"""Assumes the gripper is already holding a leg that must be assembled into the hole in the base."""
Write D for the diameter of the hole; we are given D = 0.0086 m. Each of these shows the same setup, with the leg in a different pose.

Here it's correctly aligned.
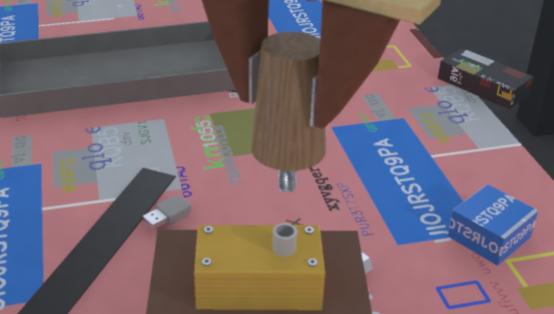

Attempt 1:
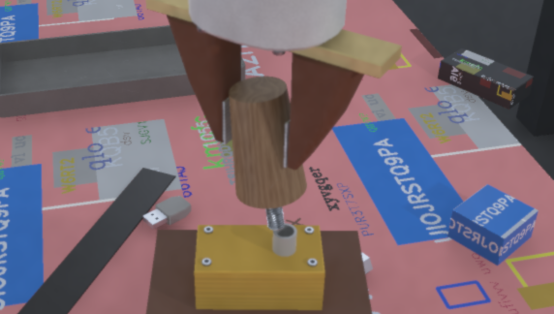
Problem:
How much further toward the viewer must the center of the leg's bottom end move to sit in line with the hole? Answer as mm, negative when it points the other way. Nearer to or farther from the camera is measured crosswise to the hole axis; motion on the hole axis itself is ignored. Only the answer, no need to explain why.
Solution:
+1

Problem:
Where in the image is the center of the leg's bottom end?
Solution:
(276, 225)

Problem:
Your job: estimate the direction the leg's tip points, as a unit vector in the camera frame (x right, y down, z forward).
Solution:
[0.14, 0.86, 0.50]

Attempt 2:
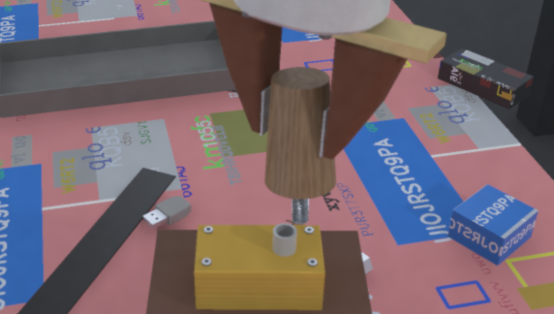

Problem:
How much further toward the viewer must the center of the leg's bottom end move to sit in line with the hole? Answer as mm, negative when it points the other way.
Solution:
+2

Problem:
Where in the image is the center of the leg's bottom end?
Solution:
(300, 220)

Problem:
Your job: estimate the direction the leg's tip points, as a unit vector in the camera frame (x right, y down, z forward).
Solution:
[0.04, 0.89, 0.46]

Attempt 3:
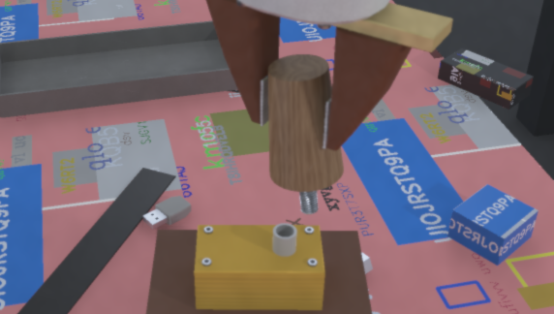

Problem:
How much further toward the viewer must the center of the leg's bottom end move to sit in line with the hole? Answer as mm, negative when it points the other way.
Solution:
-3

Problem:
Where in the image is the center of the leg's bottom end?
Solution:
(309, 209)

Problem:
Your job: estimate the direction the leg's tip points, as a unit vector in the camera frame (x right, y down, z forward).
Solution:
[0.11, 0.85, 0.51]

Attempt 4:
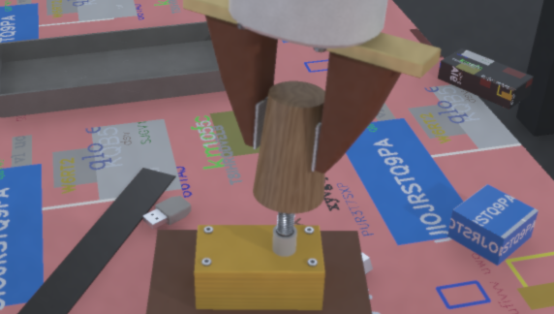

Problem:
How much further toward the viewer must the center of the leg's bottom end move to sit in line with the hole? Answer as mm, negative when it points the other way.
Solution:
0

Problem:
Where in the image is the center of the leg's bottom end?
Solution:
(284, 230)

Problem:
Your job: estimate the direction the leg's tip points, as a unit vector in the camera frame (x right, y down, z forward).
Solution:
[-0.05, 0.86, 0.51]

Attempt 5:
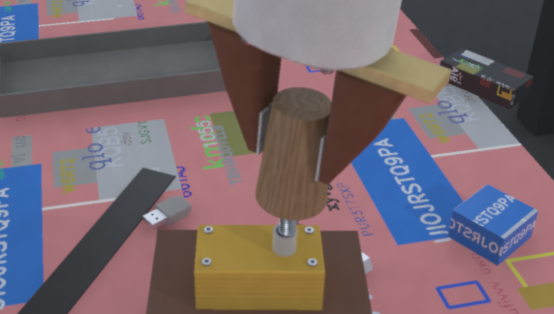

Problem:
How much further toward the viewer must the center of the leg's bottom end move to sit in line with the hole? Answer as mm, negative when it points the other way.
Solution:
-1

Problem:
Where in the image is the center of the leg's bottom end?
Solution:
(286, 230)

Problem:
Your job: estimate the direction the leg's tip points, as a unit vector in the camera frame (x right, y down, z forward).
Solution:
[-0.05, 0.80, 0.60]

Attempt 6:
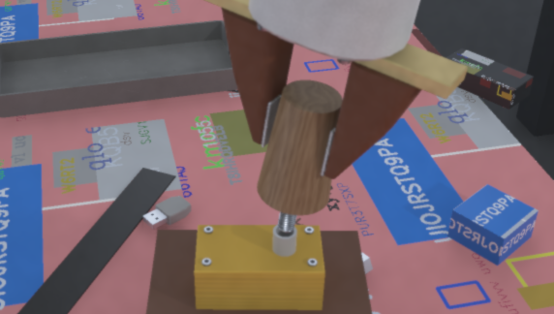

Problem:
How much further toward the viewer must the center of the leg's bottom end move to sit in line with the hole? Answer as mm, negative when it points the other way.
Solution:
-4

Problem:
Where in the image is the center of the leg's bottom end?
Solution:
(285, 226)

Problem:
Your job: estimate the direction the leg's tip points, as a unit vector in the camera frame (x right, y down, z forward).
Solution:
[-0.11, 0.80, 0.58]

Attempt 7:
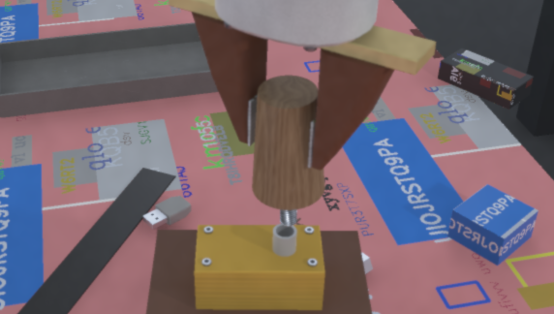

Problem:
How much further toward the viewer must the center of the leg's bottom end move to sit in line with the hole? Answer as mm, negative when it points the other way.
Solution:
-1

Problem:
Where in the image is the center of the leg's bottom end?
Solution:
(288, 221)

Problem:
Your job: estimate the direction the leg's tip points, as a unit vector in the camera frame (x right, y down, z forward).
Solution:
[0.04, 0.80, 0.60]
